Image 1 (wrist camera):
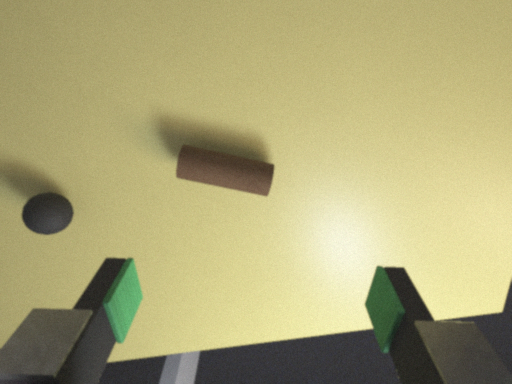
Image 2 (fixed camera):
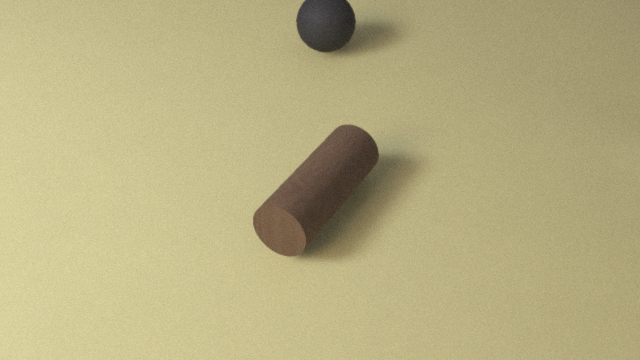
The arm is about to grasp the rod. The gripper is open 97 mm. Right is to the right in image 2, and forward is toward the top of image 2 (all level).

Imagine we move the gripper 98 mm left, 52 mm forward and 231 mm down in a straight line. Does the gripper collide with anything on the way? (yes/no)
yes
